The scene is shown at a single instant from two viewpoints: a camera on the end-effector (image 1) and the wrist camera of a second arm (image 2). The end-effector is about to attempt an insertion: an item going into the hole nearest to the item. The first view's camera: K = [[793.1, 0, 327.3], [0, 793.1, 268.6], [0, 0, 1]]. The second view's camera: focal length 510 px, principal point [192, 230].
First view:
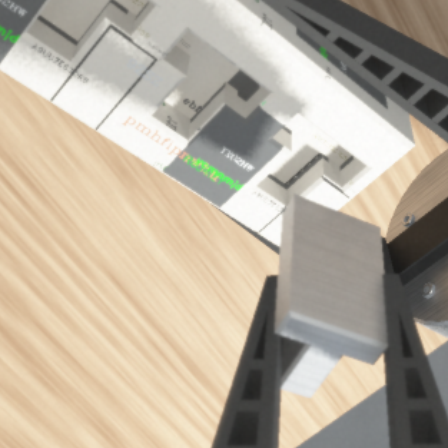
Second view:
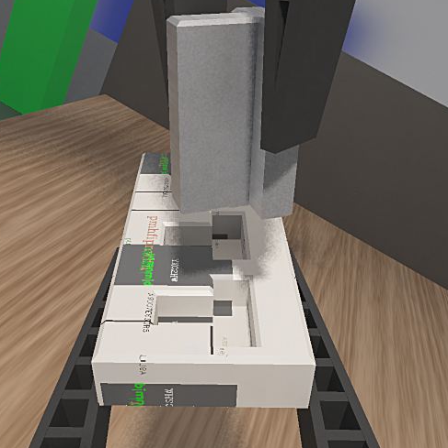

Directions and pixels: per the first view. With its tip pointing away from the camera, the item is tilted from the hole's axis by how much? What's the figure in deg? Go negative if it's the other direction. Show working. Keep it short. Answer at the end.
If it were straight, the item would be seen about 42° from end-on
It's seen about 40° from end-on
Its back end leans 42 - 40 = 2° closer to the camera, so its tip points farther from the camera
=> 2
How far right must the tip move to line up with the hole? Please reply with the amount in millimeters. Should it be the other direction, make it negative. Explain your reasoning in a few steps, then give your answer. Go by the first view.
Tip at [317, 241], hole at [301, 171]
Gap along the axis ≈ 29.9 mm
Pushed straight in, it lands at [313, 161]
Its miss has a component of 11.8 px right
Scale that way ≈ 3.94 px/mm
Offset = 11.8 / 3.94 = 3.0 mm
=> -3.0
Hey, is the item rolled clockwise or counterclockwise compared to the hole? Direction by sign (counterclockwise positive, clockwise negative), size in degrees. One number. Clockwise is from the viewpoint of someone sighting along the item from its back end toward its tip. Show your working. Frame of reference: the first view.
Across its tip, its midline runs from [278, 226] to [355, 255]
Matched to the hole, that would run from [284, 218] to [348, 263]
So it's rolled about 17° counterclockwise
=> 17
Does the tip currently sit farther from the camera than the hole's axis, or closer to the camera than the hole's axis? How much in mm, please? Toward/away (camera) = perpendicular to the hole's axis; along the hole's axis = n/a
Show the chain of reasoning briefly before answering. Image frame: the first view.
The first view: tip at [317, 241], hole at [301, 171]
The second view: tip at [224, 201], hole at [203, 307]
Let g be the gap along the axis, d the offset away from the first view's camera, and s the offset to the right in the first view
s ≈ 3.0 mm
In the first view it looks 15.7 mm out along the axis: 0.61 g + 0.79 d - 0.01 s = 15.7
In the second view it looks 22.2 mm out along the axis: 0.74 g - 0.47 d - 0.48 s = 22.2
Solving: g = 29.9 mm, d = -3.2 mm
=> closer, 3.2 mm
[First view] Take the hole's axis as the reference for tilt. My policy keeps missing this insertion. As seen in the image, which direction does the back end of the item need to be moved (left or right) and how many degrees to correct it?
Right, 2 degrees
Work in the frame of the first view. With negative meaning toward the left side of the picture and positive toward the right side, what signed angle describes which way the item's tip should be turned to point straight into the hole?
-2°
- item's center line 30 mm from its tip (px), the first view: [316, 339]
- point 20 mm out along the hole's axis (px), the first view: [303, 223]
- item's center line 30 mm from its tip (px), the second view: [228, 54]
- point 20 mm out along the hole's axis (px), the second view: [203, 239]
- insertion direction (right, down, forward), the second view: [0.01, 0.83, 0.55]
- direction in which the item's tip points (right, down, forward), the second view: [0.01, 0.86, 0.51]
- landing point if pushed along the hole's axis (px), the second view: [221, 307]
